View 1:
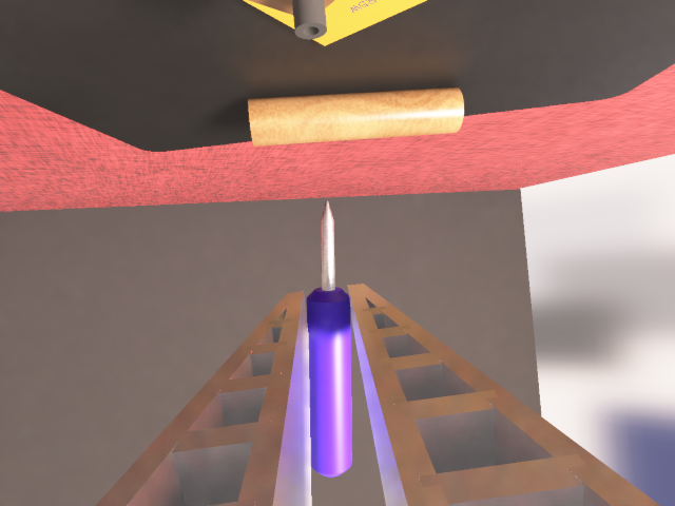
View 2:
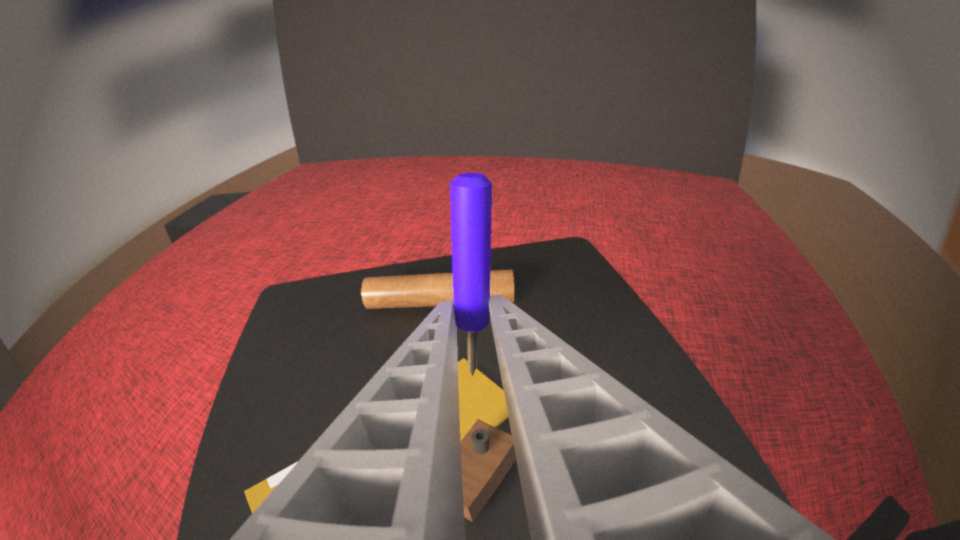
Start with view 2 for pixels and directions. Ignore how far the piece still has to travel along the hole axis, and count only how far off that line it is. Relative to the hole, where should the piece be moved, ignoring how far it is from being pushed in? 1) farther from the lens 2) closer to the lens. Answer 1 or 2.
2
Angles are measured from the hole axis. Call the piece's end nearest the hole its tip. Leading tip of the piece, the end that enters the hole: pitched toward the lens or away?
Toward the lens
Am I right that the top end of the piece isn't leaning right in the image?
No
